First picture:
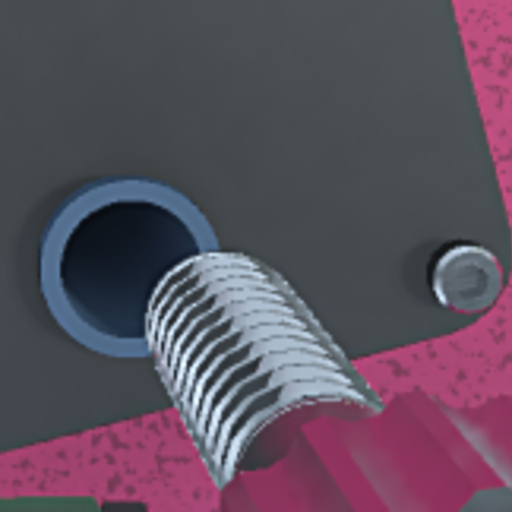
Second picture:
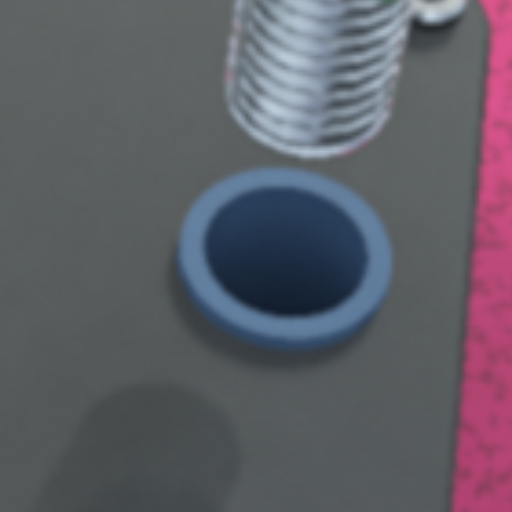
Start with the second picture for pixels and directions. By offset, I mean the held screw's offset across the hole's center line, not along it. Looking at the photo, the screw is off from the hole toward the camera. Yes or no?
No
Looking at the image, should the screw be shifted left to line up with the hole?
No
